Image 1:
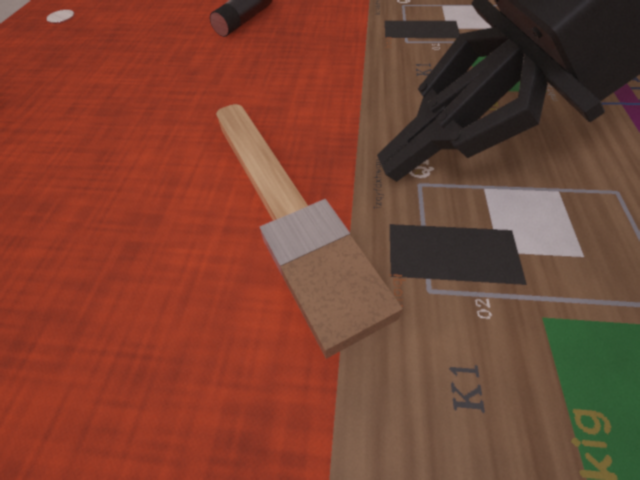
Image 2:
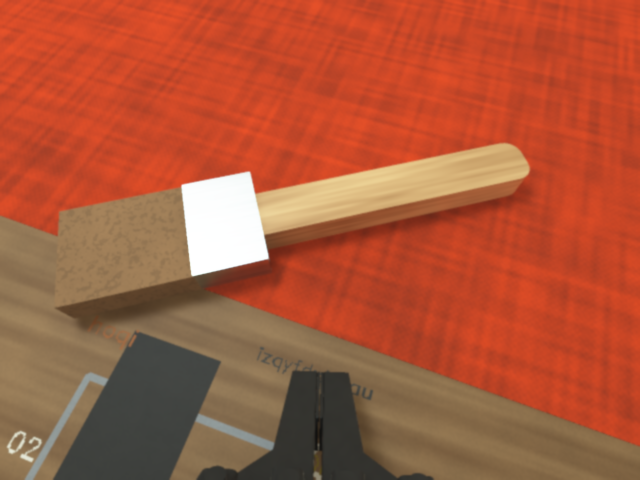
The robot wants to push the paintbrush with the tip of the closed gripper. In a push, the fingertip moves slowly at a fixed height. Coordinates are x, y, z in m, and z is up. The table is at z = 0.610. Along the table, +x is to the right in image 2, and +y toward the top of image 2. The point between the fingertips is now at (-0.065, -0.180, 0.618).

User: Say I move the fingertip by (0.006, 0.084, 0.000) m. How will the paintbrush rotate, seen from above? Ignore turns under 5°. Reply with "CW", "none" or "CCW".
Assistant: CCW
